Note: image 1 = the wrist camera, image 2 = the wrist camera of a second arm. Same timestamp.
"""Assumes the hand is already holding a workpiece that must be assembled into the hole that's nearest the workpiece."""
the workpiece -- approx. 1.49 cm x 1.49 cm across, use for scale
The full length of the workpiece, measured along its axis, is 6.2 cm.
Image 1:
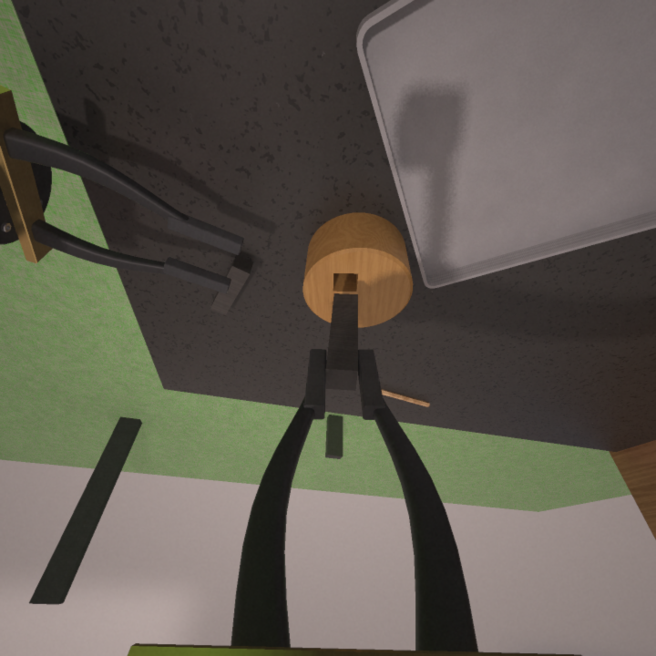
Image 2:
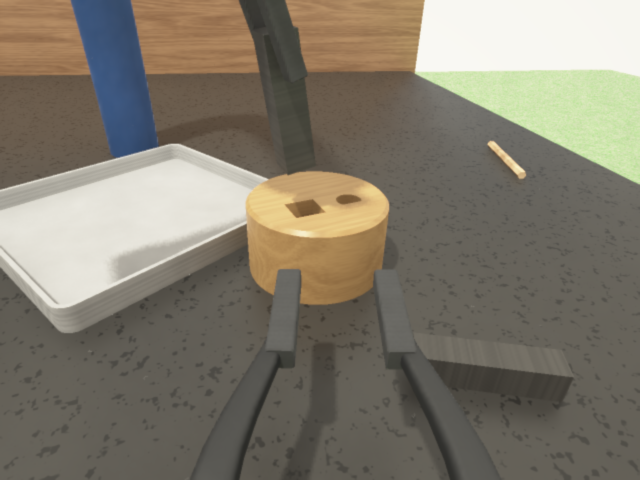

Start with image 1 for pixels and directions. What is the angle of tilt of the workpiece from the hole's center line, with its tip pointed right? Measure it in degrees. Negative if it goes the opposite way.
1.8
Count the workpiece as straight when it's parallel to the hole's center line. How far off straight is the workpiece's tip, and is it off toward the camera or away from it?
9.8°, away from the camera
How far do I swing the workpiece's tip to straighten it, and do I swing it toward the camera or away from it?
9.8°, toward the camera
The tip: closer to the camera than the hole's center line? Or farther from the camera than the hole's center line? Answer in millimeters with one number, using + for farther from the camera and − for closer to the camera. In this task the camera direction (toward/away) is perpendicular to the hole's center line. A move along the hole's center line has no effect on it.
-5
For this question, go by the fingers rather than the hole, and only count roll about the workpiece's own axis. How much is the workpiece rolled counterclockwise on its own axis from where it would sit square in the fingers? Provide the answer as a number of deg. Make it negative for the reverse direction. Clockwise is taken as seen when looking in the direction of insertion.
-0.5
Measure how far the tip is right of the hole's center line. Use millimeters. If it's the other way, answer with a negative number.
0
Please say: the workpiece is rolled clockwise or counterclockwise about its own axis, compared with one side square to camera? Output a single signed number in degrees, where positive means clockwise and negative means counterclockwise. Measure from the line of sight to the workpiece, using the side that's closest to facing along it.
-0.2
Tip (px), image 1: (345, 303)
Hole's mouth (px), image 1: (345, 282)
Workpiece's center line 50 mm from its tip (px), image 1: (342, 361)
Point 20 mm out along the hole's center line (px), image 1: (345, 303)
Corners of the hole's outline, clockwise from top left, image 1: (333, 273), (358, 273), (356, 291), (333, 291)
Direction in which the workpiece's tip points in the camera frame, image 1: [0.08, -0.66, 0.75]
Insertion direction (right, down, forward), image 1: [0.04, -0.78, 0.63]
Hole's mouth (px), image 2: (304, 208)
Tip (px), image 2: (296, 165)
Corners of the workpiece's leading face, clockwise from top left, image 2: (276, 163), (303, 155), (316, 166), (288, 175)
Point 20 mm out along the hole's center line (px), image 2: (305, 172)
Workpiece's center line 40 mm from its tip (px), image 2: (283, 83)
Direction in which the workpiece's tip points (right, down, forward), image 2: [0.11, 0.79, 0.60]
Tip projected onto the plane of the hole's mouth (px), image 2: (296, 209)
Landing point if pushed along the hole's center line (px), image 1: (345, 277)
